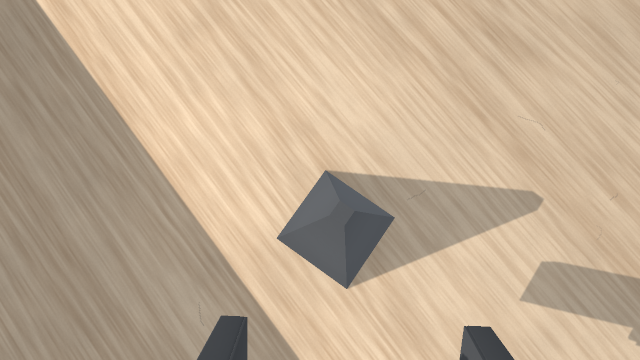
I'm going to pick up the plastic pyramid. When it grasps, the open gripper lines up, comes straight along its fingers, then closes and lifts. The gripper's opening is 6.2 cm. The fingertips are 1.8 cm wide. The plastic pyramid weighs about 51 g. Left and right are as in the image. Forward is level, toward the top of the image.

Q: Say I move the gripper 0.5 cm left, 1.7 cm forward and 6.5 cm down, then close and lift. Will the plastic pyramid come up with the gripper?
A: No.

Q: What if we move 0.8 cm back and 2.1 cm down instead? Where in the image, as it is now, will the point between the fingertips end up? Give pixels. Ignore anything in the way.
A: [349, 359]

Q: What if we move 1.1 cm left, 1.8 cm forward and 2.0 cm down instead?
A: [317, 279]

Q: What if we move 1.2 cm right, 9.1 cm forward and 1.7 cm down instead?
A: [377, 81]

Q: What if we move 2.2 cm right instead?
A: [429, 346]

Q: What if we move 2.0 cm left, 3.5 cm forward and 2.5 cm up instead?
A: [277, 217]

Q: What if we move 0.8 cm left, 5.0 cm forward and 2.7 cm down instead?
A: [326, 192]

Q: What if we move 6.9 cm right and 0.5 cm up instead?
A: [602, 351]
